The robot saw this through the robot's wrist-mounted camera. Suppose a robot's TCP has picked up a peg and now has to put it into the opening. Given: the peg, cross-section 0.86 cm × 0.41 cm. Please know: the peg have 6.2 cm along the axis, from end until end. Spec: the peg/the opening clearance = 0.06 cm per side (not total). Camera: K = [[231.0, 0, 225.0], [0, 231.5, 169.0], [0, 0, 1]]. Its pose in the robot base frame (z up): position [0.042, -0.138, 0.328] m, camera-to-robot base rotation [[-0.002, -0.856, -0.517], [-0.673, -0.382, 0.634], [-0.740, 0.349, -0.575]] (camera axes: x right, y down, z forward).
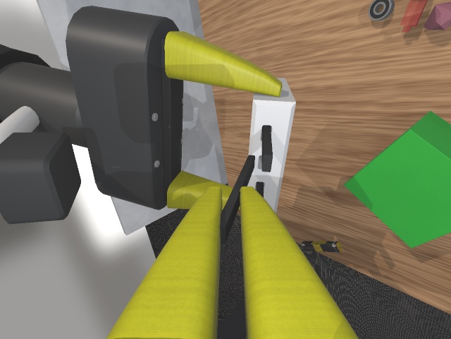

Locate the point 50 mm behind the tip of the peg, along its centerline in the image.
[229, 214]

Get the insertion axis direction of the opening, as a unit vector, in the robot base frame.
[0.00, 0.64, -0.77]

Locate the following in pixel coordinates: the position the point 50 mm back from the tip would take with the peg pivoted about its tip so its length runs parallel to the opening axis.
[246, 217]

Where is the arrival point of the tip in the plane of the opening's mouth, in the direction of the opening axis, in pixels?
[251, 160]

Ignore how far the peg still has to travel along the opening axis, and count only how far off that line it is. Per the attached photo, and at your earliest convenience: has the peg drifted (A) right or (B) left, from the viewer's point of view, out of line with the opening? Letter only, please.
B

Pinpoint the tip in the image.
[251, 161]

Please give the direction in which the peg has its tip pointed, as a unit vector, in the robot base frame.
[-0.01, 0.52, -0.86]

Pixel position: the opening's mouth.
[262, 163]

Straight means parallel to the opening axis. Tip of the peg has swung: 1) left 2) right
2

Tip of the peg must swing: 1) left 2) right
1

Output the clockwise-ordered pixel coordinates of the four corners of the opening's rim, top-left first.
[259, 155], [268, 156], [266, 170], [257, 169]

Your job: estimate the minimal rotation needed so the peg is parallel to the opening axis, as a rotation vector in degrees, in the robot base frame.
[9, -1, 0]

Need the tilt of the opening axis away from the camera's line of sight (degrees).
29°

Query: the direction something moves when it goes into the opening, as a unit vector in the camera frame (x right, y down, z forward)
[0.14, -0.51, 0.85]

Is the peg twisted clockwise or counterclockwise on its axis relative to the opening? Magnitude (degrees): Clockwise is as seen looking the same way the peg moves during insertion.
counterclockwise, 2°

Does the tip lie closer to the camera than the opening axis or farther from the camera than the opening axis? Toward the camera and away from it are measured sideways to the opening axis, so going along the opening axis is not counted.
closer

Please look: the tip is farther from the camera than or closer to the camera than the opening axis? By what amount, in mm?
closer, 1 mm

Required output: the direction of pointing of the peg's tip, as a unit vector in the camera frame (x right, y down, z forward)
[0.29, -0.49, 0.83]

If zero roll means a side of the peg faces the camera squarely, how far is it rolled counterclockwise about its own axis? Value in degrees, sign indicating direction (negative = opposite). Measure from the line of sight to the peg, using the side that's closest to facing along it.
18

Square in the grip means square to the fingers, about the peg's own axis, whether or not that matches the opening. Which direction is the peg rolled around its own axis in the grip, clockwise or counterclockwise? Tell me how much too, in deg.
0°

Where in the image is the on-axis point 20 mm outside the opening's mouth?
[262, 181]
